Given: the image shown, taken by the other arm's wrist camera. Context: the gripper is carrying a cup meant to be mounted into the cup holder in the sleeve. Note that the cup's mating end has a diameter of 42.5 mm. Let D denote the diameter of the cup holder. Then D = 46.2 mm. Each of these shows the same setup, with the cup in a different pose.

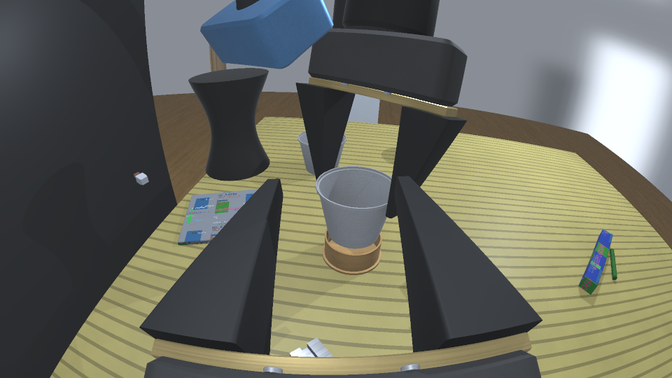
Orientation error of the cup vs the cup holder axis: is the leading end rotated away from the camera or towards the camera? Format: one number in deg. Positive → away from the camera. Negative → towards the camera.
0

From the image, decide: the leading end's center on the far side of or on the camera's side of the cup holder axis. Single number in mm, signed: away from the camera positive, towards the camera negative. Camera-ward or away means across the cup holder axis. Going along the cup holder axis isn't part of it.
-1.7
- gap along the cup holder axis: 5.7 mm

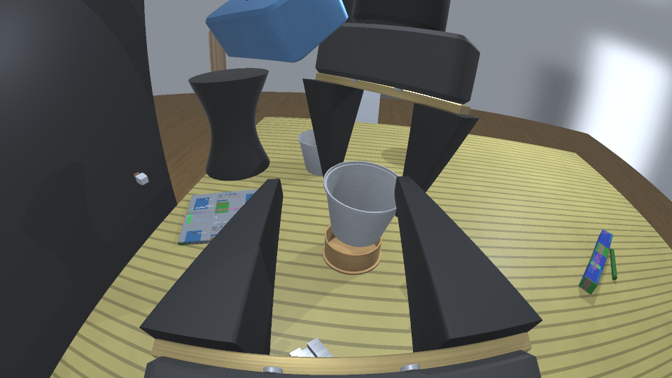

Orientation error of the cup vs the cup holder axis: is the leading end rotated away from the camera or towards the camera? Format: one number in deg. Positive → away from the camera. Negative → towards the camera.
+5

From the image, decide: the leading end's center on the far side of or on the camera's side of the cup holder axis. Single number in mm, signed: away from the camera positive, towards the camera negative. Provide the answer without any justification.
-1.7
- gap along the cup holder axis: 10.1 mm

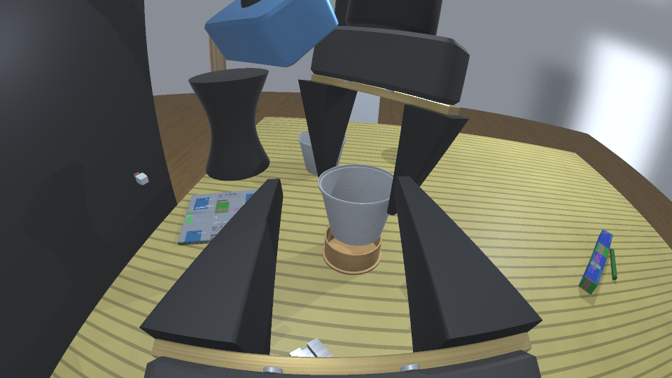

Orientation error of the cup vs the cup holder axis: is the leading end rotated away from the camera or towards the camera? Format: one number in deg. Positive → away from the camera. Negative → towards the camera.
-2

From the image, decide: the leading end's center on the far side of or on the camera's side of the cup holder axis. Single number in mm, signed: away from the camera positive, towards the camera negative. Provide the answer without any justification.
-0.2
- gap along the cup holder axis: 7.2 mm
